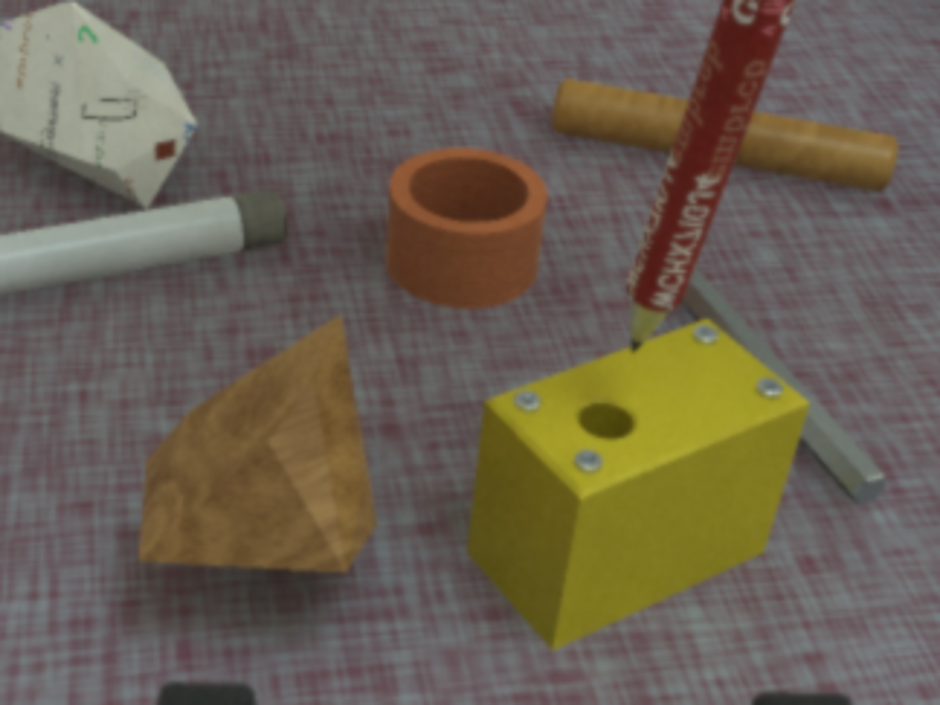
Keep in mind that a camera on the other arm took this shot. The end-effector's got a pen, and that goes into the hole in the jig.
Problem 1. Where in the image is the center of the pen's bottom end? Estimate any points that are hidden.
[633, 350]

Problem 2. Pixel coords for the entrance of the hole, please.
[606, 418]

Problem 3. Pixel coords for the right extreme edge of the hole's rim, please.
[634, 423]

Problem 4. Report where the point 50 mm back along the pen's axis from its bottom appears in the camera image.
[719, 111]

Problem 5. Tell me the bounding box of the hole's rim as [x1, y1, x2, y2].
[578, 400, 634, 436]

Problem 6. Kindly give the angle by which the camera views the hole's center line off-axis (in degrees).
50°

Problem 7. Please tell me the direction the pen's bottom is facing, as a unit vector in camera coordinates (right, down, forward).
[-0.14, 0.65, 0.75]

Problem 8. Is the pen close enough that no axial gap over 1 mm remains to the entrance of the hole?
No

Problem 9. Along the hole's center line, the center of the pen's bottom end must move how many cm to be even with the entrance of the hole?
1.34 cm

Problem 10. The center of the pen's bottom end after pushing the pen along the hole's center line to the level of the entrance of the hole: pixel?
[621, 409]

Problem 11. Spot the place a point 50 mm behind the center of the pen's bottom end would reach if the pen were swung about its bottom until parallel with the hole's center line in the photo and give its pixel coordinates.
[685, 88]

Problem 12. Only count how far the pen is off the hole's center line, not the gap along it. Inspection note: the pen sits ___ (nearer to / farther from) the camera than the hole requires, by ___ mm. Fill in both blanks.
Farther from, 3.1 mm

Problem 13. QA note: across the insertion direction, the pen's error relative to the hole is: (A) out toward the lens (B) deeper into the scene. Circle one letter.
B

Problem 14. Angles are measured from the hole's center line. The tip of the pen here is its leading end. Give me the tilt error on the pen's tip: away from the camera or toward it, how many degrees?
Away from the camera, 5°

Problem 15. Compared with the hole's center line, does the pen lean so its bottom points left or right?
Left

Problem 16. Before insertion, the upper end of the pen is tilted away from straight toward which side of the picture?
Right
